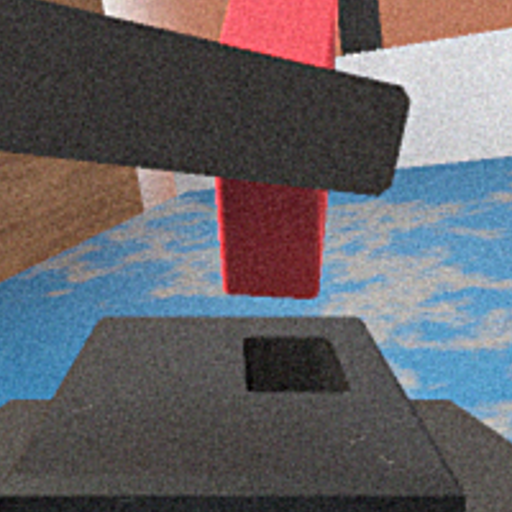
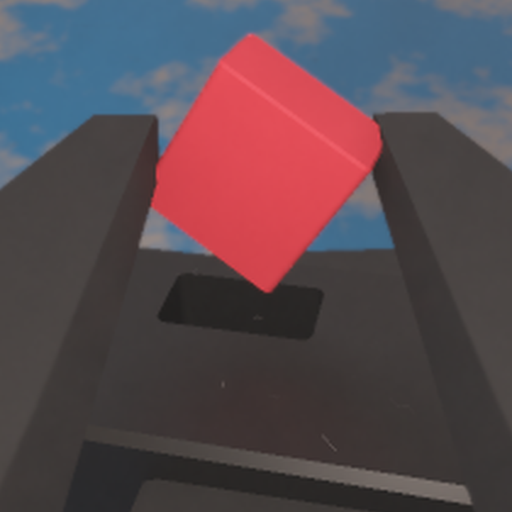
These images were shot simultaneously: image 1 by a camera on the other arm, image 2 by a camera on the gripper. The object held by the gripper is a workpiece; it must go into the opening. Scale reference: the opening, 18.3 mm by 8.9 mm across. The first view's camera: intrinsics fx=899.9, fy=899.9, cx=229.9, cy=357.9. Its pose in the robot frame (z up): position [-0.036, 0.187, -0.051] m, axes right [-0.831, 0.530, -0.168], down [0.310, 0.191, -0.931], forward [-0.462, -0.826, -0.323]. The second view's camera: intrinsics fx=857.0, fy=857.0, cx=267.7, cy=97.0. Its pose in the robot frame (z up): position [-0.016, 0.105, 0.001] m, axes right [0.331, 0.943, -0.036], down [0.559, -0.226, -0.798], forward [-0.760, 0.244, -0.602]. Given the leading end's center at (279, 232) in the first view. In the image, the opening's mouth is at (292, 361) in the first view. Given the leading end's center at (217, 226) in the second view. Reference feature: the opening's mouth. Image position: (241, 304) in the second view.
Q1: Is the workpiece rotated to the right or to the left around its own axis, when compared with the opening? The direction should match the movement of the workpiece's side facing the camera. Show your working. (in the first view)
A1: Across its leading end, its midline runs from (234, 229) to (324, 234)
Matched to the opening, that would run from (234, 234) to (324, 230)
So it's rolled about 8° to the left
Final answer: Left
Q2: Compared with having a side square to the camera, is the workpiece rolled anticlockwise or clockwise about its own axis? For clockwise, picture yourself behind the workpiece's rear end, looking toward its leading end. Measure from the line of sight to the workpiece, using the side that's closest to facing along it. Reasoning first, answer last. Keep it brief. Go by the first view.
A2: Across its leading end, its midline runs from (234, 229) to (324, 234)
Square to the camera, that would run from (234, 232) to (324, 231)
So it's rolled about 6° clockwise
Final answer: Clockwise
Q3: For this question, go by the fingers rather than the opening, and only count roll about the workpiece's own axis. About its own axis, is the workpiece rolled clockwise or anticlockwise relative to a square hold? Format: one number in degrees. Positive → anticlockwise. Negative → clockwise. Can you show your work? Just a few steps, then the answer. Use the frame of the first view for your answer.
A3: Across its leading end, its midline runs from (234, 229) to (324, 234)
Square in the fingers, that would run from (236, 242) to (321, 221)
So it's rolled about 25° clockwise
Final answer: -25
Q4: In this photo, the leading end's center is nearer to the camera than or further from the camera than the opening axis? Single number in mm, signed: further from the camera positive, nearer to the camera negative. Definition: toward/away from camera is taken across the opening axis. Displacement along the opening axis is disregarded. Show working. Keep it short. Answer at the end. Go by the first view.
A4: The first view: leading end at (279, 232), opening at (292, 361)
The second view: leading end at (217, 226), opening at (241, 304)
Let g be the gap along the axis, d the offset away from the first view's camera, and s the offset to the right in the first view
s ≈ -1.4 mm
In the first view it looks 11.8 mm out along the axis: 0.96 g + 0.28 d = 11.8
In the second view it looks -2.0 mm across the axis (right is positive): -0.93 d + 0.37 s = -2.0
Solving: g = 11.8 mm, d = 1.6 mm
Final answer: 1.6
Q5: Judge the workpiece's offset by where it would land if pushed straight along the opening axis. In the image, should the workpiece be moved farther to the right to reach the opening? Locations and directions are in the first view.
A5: Yes
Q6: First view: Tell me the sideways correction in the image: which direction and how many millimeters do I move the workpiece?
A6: Right, 1.4 mm
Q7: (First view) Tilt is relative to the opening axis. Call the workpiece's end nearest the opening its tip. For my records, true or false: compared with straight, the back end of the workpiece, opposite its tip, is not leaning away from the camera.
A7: True
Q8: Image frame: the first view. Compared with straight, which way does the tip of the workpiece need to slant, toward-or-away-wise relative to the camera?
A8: Toward the camera
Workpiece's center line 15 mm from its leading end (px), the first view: (278, 86)
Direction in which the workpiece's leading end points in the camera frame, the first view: [0.05, 0.66, 0.75]
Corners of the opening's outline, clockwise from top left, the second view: (179, 272), (325, 289), (311, 341), (154, 321)
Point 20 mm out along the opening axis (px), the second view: (230, 157)
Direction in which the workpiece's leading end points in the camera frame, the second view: [-0.47, 0.70, 0.54]
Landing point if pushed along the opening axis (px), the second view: (224, 310)
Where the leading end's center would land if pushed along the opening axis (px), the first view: (277, 356)
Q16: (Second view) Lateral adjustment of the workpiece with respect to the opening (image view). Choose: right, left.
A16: Right
